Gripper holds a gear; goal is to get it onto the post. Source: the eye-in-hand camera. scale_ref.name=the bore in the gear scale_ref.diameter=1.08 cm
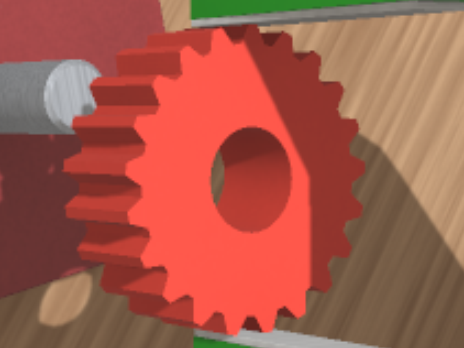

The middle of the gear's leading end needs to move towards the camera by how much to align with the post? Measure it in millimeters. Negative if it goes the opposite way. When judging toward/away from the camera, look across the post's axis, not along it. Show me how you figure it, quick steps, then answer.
Leading end at (185, 176), post at (79, 96)
Gap along the axis ≈ 20.1 mm
Pushed straight on, it lands at (82, 170)
Its miss has a component of 4.7 px away from the camera
Scale that way ≈ 7.06 px/mm
Offset = 4.7 / 7.06 = 0.7 mm
Answer: +0.7
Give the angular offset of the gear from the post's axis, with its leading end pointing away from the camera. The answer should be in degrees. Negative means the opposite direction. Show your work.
If it were straight, the gear would be seen about 37° from end-on
It's seen about 38° from end-on
Its back end leans 38 - 37 = 1° away from the camera, so its leading end points towards the camera
Answer: -1
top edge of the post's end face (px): (79, 64)
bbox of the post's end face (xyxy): [52, 64, 105, 128]
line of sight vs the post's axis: 33°
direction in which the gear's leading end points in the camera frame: [-0.54, 0.00, 0.84]
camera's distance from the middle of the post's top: 18.1 cm
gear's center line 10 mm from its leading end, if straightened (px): (245, 179)
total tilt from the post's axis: 1°
